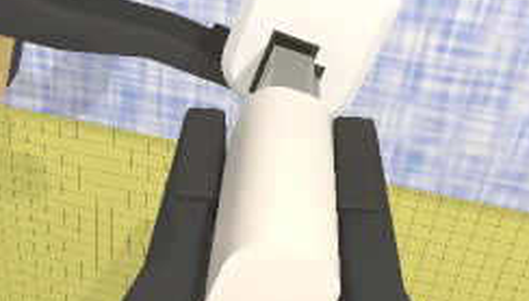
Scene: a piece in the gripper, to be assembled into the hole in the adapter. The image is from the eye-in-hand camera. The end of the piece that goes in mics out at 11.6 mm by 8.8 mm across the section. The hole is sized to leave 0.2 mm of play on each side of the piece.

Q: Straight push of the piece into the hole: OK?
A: No. Swing the piece's tail end 5° left, pivoting on its tip. Then slide it straight in.
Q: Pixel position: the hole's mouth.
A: [283, 69]
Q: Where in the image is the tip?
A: [281, 78]
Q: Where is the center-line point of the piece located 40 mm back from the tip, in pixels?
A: [271, 263]
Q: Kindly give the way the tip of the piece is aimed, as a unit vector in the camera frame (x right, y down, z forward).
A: [0.12, -0.49, 0.86]
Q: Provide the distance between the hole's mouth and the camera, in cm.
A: 12.5 cm
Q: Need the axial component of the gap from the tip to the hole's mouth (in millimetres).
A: 3 mm
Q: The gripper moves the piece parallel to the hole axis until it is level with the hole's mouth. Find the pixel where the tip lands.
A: [283, 69]
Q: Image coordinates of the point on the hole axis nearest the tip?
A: [281, 78]
